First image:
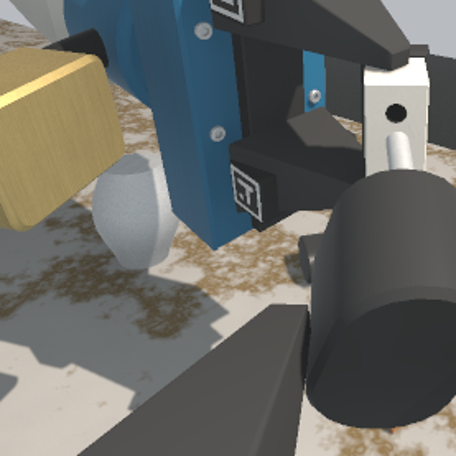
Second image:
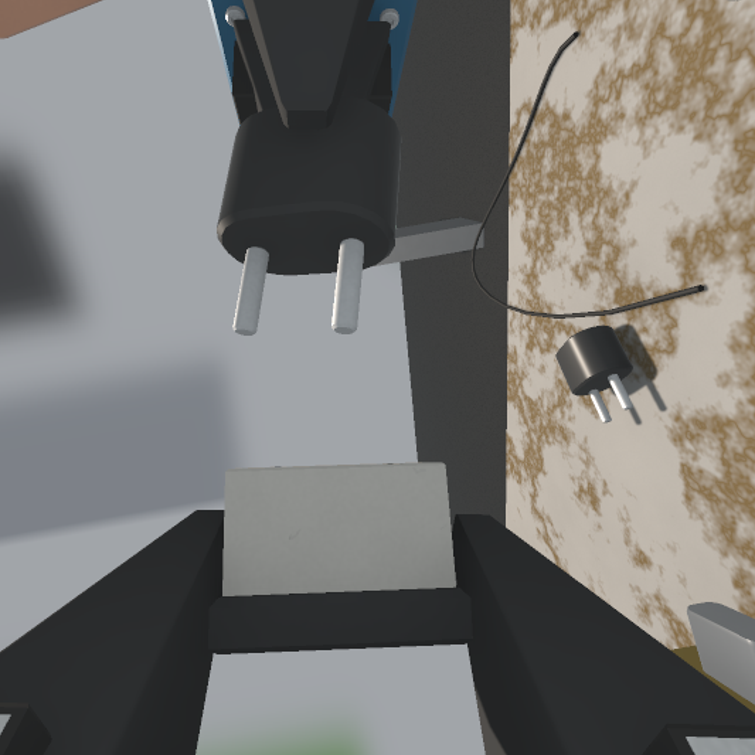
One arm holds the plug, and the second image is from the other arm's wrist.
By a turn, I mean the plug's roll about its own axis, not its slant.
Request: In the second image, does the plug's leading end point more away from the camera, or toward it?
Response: toward

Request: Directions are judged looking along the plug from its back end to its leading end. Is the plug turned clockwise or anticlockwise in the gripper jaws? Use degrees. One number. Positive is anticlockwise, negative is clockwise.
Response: -19

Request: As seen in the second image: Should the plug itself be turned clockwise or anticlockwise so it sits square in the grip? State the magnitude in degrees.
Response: 19° clockwise
